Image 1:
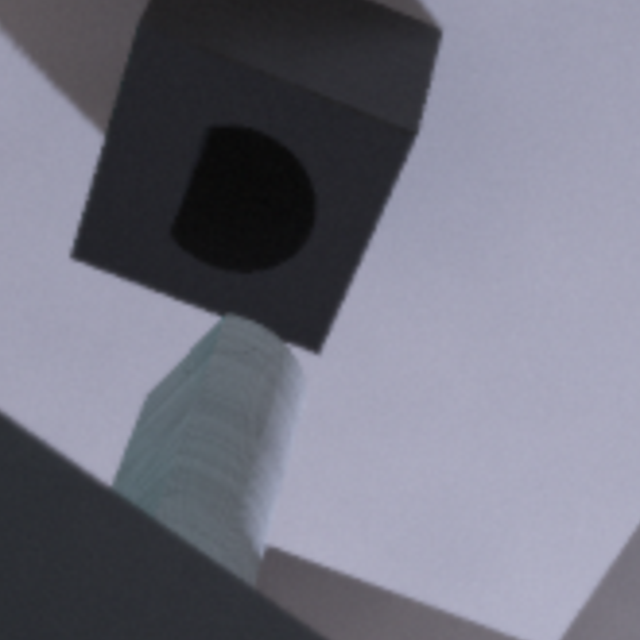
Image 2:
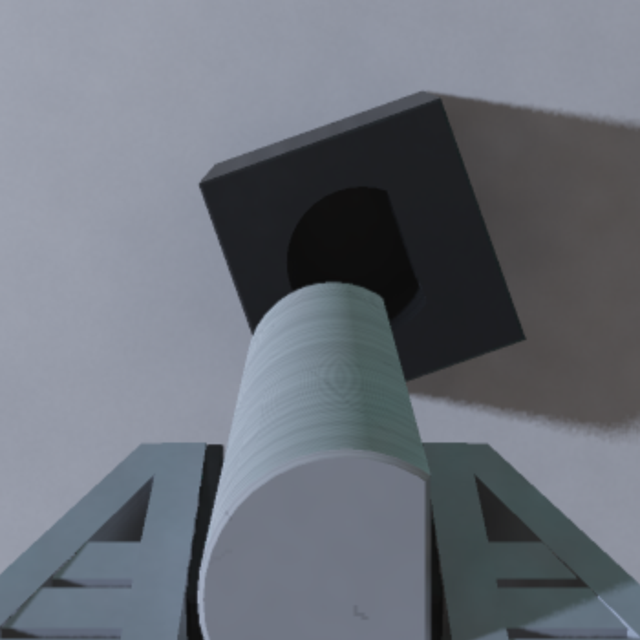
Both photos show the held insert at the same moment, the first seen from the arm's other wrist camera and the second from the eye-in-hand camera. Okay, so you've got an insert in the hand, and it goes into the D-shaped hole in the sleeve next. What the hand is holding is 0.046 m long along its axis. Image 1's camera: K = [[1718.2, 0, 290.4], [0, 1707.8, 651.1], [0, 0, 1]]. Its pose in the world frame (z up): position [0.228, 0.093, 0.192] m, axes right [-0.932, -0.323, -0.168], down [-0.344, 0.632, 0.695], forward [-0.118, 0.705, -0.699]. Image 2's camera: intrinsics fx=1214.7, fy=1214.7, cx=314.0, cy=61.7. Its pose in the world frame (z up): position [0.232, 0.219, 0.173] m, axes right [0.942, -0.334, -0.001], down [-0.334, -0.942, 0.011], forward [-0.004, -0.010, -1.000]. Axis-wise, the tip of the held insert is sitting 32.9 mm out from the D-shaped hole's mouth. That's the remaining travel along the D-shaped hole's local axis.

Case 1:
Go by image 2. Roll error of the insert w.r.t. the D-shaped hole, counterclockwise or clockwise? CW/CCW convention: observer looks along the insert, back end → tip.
Clockwise
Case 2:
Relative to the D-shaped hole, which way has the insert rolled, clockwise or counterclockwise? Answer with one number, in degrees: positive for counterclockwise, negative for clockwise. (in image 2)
-20
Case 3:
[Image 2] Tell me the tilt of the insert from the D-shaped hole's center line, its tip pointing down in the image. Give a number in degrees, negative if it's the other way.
0
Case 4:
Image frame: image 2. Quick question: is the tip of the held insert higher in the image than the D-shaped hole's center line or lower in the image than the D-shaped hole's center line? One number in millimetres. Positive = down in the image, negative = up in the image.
3.7
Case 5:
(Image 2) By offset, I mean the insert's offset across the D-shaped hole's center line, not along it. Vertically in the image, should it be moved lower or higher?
Higher
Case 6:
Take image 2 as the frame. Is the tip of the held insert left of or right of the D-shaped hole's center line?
Left
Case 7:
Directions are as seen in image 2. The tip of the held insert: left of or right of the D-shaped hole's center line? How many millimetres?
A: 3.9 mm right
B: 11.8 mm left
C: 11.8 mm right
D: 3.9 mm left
D
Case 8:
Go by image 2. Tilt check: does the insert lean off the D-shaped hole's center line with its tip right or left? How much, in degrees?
0 degrees
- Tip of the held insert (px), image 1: (224, 381)
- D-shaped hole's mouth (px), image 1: (234, 201)
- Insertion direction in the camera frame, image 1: [0.17, -0.69, 0.70]
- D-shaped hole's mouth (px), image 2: (362, 262)
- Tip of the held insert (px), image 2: (332, 367)
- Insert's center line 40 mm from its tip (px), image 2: (343, 552)
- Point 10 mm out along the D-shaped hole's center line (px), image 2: (365, 278)
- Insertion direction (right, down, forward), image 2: [0.00, -0.01, 1.00]
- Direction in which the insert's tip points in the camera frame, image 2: [0.00, -0.01, 1.00]
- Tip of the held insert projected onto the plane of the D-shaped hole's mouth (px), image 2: (328, 294)
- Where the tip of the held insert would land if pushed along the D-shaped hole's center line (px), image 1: (284, 201)
